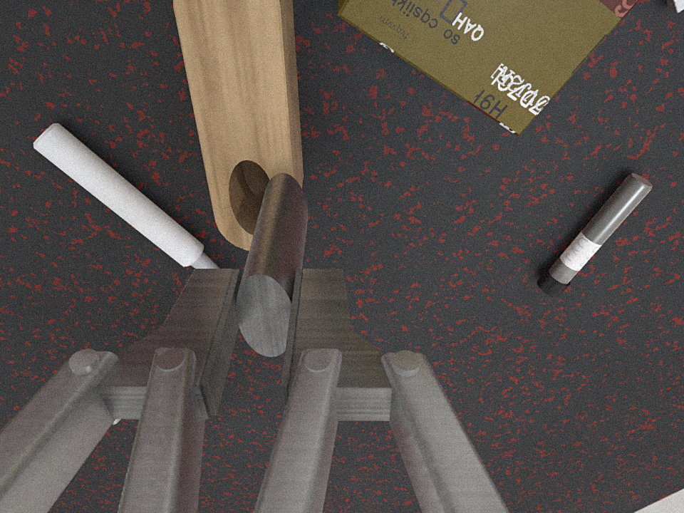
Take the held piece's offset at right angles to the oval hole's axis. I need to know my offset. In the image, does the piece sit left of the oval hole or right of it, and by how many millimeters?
Right of it, 9.9 mm
